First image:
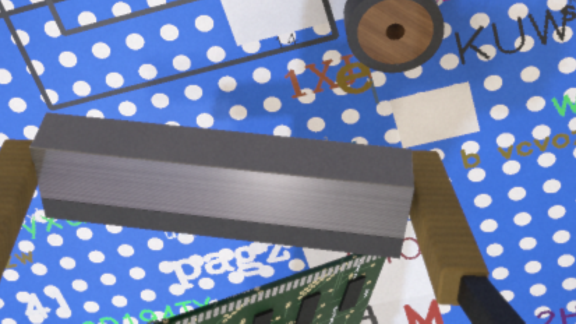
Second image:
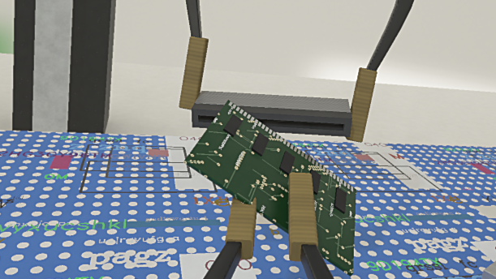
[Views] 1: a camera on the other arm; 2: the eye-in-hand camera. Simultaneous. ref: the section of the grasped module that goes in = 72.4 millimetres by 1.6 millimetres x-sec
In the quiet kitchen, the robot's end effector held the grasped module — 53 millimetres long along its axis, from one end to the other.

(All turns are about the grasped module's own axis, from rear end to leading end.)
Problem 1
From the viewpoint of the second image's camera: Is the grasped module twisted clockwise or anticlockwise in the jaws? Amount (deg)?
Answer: clockwise, 32°
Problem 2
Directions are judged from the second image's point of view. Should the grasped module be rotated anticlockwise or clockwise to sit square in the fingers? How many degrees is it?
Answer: anticlockwise, 32°
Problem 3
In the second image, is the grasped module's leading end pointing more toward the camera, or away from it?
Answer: away
